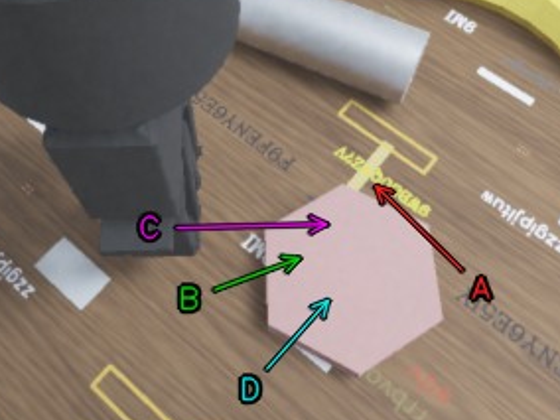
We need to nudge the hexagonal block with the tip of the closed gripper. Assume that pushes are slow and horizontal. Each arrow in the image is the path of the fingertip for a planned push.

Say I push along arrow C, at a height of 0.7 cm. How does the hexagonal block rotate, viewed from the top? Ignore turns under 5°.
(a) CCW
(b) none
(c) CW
c
